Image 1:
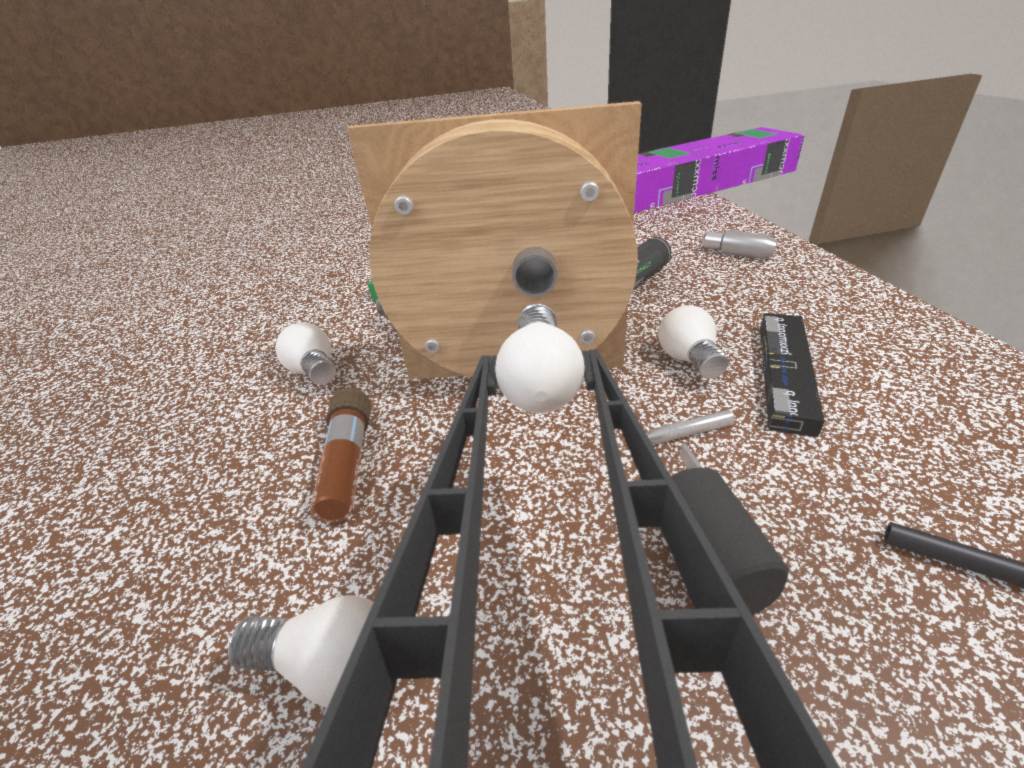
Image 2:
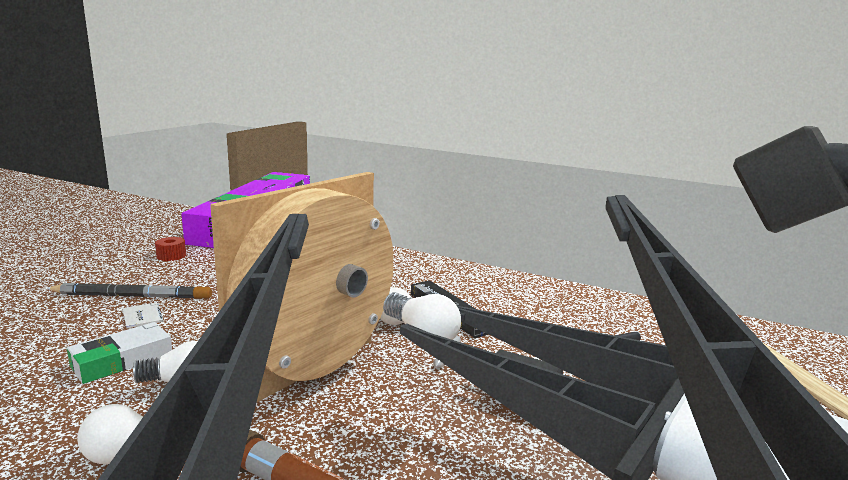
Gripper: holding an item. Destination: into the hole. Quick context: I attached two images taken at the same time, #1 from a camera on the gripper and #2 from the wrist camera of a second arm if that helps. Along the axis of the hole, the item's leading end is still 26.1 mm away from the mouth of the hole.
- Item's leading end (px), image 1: [537, 319]
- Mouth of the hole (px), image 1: [534, 276]
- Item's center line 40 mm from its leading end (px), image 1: [540, 386]
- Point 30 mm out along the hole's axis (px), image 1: [536, 313]
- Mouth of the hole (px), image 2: [357, 282]
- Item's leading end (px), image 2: [390, 303]
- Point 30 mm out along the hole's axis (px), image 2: [396, 297]
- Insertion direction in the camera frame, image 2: [-0.79, -0.23, 0.57]
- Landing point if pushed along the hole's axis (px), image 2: [357, 289]
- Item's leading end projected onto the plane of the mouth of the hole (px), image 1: [535, 287]
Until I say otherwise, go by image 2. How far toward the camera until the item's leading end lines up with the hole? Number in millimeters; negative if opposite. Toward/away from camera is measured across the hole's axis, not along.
2
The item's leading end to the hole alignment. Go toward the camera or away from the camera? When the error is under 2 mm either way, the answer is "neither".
Toward
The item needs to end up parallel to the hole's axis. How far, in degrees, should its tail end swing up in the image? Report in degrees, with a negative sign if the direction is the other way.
0.0
